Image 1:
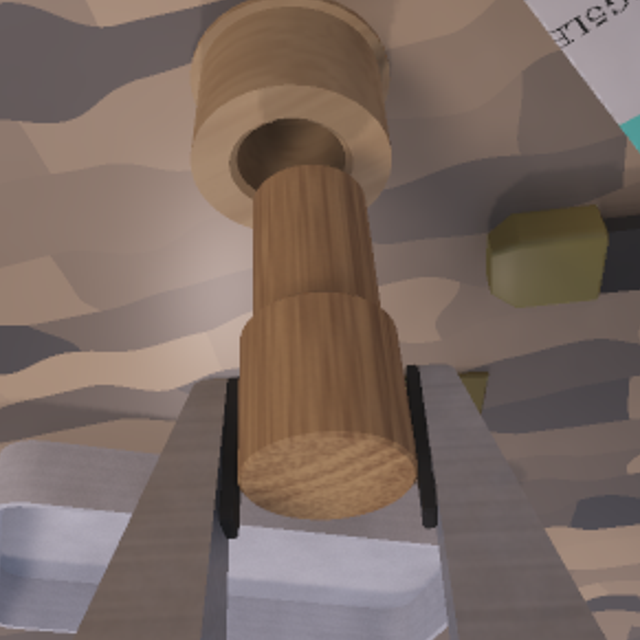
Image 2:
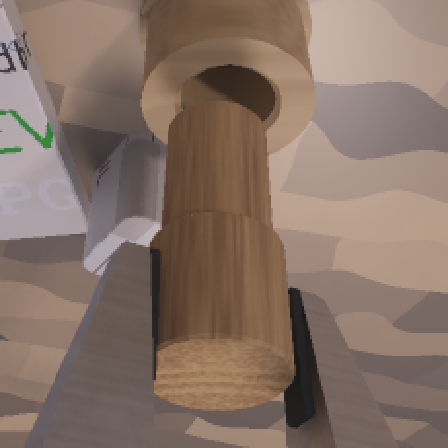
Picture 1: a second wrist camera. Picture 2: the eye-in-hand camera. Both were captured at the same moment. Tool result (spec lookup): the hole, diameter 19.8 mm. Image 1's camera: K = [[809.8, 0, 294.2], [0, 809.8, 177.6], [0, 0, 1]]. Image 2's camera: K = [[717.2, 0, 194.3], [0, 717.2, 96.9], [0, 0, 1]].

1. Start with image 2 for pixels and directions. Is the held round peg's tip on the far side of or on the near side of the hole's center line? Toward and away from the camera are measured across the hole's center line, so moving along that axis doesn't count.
Near side
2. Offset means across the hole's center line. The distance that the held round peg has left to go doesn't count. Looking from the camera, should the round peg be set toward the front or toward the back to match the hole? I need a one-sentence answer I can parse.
It should be set toward the back.
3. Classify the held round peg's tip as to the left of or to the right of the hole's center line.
Left
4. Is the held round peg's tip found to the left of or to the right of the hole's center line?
Left
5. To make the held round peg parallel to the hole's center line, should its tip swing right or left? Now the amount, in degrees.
1° left
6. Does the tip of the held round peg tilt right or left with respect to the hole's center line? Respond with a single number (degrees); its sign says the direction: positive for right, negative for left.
1
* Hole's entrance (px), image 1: (291, 166)
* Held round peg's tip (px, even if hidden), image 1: (308, 198)
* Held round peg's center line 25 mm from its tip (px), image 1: (316, 315)
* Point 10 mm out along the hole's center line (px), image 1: (291, 205)
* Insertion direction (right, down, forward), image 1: [-0.01, -0.69, 0.73]
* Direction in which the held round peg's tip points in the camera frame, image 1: [-0.04, -0.68, 0.73]
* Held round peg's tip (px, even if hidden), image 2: (216, 129)
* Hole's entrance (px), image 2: (228, 105)
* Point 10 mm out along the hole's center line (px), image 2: (229, 140)
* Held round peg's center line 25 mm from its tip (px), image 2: (216, 232)
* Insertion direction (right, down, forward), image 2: [0.00, -0.68, 0.73]
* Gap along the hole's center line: 8.5 mm
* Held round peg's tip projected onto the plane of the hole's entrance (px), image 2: (216, 100)
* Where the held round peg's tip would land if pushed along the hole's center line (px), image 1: (307, 165)
